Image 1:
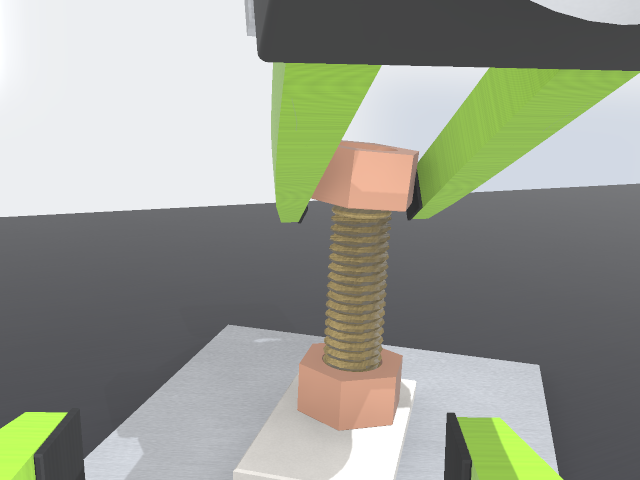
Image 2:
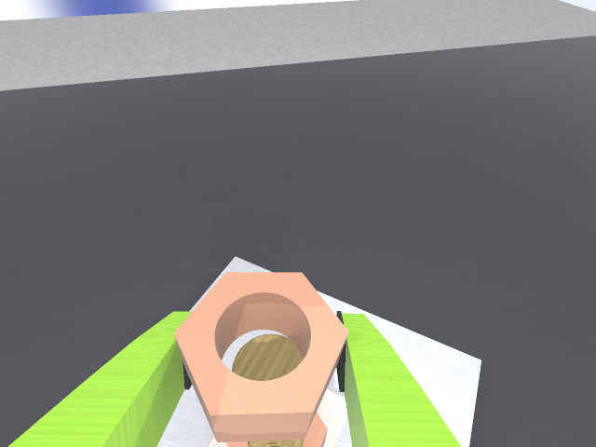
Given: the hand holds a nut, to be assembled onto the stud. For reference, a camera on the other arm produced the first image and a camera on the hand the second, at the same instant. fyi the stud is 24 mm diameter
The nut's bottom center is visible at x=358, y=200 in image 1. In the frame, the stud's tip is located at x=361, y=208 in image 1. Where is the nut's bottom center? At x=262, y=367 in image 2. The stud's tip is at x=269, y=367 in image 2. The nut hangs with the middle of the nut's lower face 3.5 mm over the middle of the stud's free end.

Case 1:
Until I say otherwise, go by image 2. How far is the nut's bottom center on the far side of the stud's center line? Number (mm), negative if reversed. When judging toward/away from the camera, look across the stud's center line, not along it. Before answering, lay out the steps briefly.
Image 2: bottom at x=262, y=367, stud at x=269, y=367
Image 1: bottom at x=358, y=200, stud at x=361, y=208
Let g be the gap along the axis, d the offset away from image 2's camera, and s the offset to the right in image 2
s ≈ -2.1 mm
In image 2 it looks 0.4 mm out along the axis: 0.41 g + 0.91 d + 0.02 s = 0.4
In image 1 it looks 3.0 mm out along the axis: 0.98 g + 0.16 d + 0.08 s = 3.0
Solving: g = 3.4 mm, d = -1.0 mm
Final answer: -1.0
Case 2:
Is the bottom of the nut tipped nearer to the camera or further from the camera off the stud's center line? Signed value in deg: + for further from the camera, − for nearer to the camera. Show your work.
Bottom at x=262, y=367
20 mm back along its center line: x=263, y=333
If it were straight, that would be at x=258, y=332
The difference has a component of 1.0 px nearer to the camera
At about 3.55 px/mm, that's 1.0 / 3.55 = 0.3 mm
Its tail end leans asin(0.3 / 20) = 1° that way, so its bottom points further from the camera
Final answer: +1
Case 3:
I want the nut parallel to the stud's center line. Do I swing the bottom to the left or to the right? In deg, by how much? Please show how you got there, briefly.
Bottom at x=262, y=367
20 mm back along its center line: x=263, y=333
If it were straight, that would be at x=258, y=332
The difference has a component of 5.1 px to the right
At about 3.95 px/mm, that's 5.1 / 3.95 = 1.3 mm
Its tail end leans asin(1.3 / 20) = 4° that way, so its bottom points to the left
Final answer: 4 degrees right
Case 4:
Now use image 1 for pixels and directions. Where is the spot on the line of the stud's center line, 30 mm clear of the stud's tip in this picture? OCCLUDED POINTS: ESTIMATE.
x=366, y=129
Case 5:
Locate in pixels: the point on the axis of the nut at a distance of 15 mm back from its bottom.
x=363, y=160
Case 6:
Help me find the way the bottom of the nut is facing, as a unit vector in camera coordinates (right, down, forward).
[-0.11, 0.97, 0.22]
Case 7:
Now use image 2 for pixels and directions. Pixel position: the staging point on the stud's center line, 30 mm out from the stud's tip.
x=264, y=314
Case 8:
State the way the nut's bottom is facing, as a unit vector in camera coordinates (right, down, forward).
[-0.08, 0.71, 0.70]
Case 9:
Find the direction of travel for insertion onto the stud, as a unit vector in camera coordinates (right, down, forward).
[-0.01, 0.72, 0.70]
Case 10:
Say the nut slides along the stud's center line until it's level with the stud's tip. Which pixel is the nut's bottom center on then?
x=263, y=372
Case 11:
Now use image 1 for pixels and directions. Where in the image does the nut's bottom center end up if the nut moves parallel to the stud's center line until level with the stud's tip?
x=358, y=208
